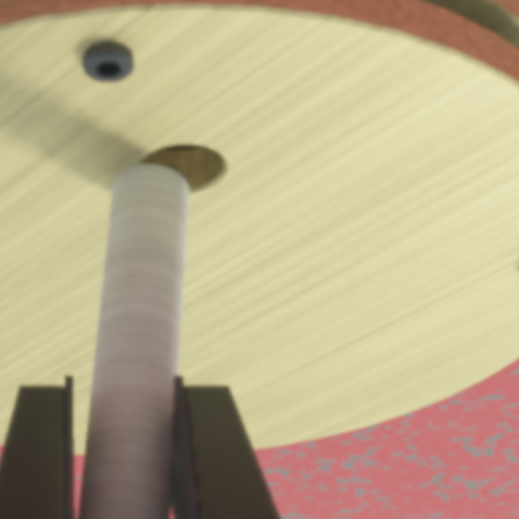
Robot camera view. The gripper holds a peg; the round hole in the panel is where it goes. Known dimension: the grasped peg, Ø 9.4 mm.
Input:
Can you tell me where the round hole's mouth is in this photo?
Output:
[182, 169]
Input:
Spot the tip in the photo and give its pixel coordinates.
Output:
[150, 190]
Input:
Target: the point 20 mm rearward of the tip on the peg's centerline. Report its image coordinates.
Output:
[139, 323]
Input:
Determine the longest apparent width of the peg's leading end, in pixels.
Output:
77
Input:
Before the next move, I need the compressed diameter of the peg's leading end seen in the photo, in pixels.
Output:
51
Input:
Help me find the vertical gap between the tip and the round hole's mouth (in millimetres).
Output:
1
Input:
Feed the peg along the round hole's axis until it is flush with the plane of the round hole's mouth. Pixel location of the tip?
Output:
[150, 184]
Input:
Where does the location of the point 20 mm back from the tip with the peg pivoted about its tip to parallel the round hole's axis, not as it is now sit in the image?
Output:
[156, 338]
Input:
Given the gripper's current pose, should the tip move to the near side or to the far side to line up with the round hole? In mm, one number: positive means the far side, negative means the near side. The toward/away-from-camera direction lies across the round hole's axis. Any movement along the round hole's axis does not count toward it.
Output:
-3
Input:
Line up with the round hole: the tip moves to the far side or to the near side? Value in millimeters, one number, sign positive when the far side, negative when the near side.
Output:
-3
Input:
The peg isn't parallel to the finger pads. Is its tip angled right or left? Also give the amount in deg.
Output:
6° right
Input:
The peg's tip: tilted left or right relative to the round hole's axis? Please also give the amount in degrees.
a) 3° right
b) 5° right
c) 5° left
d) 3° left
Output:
b
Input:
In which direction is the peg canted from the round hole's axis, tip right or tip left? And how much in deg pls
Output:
5° right
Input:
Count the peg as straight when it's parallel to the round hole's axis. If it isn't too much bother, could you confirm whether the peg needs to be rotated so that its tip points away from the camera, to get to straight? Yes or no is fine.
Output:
No
